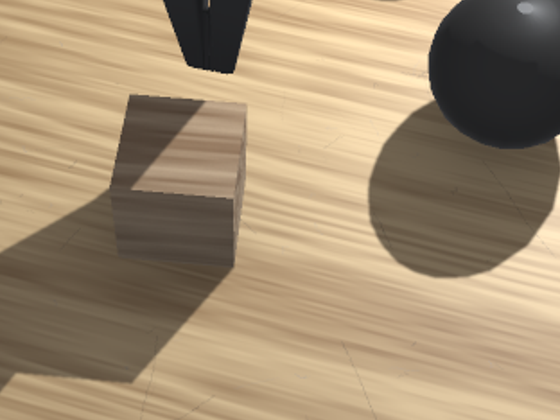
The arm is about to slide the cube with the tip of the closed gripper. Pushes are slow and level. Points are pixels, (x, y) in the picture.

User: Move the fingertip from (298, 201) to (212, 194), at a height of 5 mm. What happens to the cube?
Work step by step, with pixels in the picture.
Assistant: In the picture, it goes mostly left.
The center of mass is at (181, 181). Projected to the push's height, it's at (183, 208).
The push's line passes above the center of mass.
Pushing left, above the center of mass, turns it counterclockwise.
Answer: It slides, and turns counterclockwise by about 15° (seen from above).
